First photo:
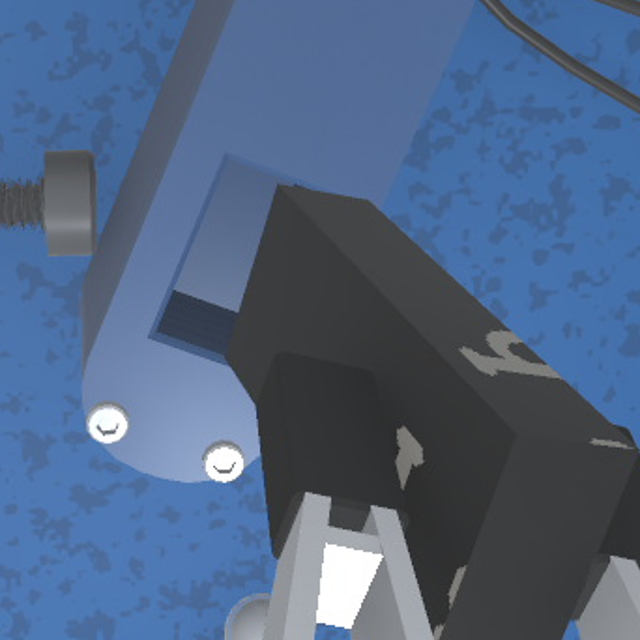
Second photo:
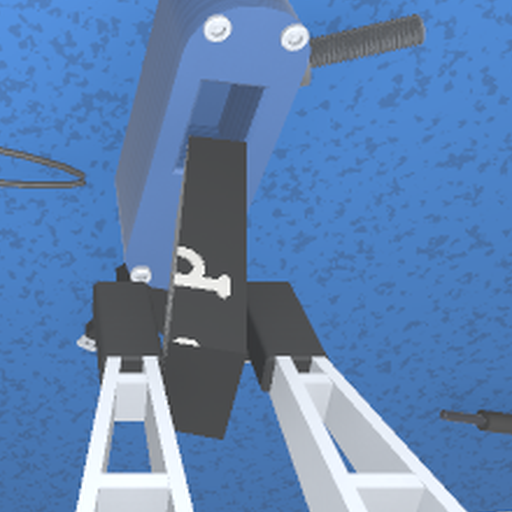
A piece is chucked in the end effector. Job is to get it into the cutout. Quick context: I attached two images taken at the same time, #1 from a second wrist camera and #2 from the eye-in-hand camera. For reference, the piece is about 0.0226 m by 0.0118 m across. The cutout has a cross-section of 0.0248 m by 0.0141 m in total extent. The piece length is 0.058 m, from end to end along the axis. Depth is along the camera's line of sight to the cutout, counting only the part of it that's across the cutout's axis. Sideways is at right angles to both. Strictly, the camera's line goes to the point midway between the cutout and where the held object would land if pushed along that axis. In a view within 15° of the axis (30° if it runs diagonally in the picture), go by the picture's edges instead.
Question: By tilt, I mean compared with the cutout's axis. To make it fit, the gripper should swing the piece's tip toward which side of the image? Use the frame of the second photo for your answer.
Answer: Left

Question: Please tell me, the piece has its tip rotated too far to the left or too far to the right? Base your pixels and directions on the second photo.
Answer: Too far to the right.

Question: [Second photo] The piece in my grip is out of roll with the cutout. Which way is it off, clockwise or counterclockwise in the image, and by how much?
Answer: Counterclockwise, by 7.1°.

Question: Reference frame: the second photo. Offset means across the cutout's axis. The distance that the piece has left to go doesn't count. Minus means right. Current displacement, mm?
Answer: 5 mm

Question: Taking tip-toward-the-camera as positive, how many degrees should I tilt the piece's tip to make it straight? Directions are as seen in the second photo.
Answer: 6.2 degrees

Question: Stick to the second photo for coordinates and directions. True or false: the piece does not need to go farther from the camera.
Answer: True

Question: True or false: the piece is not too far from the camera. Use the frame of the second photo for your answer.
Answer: False
